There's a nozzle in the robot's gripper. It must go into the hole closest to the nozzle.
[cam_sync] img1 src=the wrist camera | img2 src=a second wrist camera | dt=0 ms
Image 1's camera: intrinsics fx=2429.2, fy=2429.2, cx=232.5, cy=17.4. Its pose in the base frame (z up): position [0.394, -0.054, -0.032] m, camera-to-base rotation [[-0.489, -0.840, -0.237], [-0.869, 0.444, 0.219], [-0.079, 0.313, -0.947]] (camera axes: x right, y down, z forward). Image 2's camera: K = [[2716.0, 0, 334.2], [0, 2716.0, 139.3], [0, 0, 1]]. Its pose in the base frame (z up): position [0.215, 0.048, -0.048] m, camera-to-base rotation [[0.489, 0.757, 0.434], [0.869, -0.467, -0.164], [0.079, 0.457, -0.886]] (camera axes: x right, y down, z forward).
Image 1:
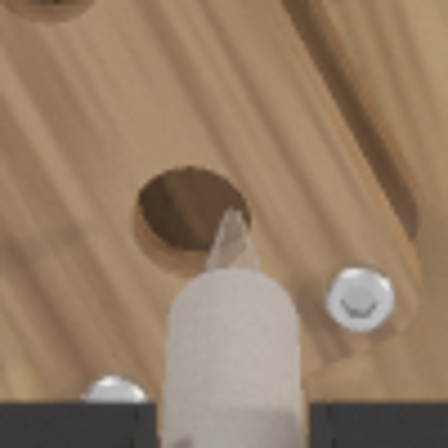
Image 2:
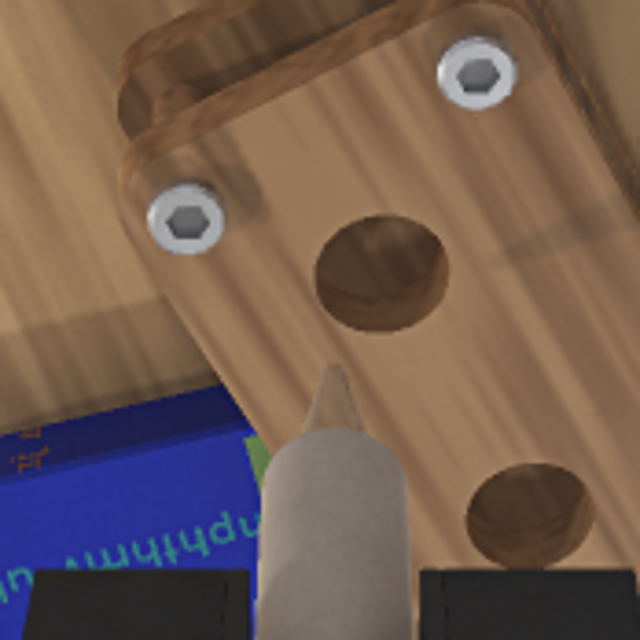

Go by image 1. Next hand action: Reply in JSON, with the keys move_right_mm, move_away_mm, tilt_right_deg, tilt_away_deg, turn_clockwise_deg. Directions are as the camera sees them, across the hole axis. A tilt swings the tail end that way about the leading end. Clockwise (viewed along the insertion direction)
{"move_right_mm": -3.7, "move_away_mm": 5.0, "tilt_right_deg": -5, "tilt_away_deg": -4, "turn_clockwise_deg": 0}
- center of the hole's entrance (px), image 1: (191, 222)
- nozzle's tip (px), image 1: (232, 216)
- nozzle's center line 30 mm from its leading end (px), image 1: (232, 389)
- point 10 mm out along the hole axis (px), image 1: (180, 265)
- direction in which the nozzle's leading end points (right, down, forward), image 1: [0.00, -0.39, 0.92]
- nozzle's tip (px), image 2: (334, 370)
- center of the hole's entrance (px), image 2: (382, 274)
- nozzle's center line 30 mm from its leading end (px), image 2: (334, 564)
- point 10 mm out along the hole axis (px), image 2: (393, 336)
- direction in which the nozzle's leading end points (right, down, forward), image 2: [0.00, -0.39, 0.92]
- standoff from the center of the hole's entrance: 0.80 cm
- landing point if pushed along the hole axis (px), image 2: (327, 319)
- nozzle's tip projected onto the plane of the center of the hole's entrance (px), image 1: (239, 183)

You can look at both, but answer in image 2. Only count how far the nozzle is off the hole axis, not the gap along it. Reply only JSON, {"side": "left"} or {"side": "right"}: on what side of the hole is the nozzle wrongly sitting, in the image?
{"side": "left"}

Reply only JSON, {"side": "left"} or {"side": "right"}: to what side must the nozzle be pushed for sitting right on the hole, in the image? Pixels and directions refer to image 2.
{"side": "right"}
